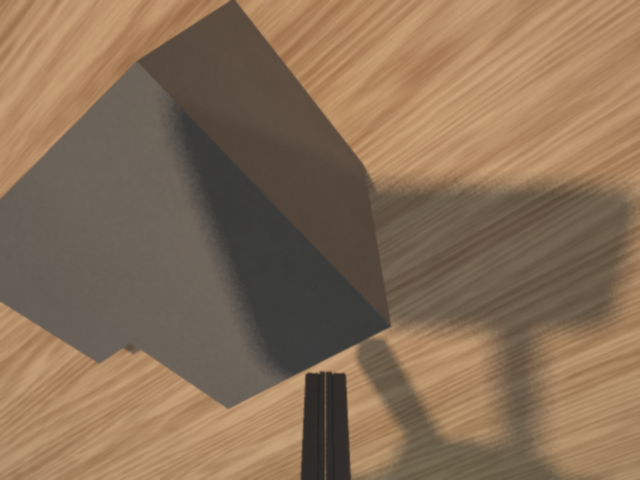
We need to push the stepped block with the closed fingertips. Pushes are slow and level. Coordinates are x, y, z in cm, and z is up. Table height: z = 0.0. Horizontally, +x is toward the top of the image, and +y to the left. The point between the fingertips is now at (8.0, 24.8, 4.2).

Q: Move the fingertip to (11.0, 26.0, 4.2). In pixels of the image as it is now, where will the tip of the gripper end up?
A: (267, 293)

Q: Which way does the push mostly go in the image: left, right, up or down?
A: up

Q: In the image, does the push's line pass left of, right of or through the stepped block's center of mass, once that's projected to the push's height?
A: Right of it

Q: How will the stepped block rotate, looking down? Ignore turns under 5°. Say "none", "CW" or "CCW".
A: CCW

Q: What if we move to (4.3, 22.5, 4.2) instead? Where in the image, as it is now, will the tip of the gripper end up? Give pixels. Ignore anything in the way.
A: (403, 466)

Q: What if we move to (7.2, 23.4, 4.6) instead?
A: (379, 423)
